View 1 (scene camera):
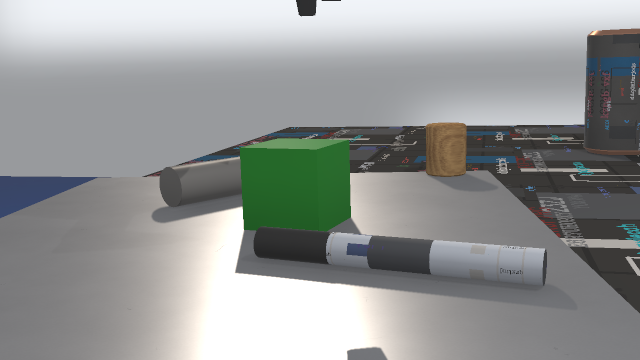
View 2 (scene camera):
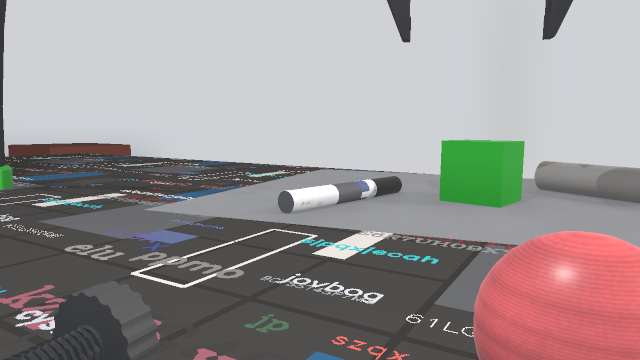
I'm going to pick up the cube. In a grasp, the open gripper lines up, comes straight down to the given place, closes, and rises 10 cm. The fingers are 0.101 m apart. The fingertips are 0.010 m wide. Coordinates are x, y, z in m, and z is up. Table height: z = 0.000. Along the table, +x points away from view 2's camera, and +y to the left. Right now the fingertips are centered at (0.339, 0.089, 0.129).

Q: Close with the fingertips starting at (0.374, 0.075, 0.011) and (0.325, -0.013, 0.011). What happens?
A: A finger hits the cube on the way in.
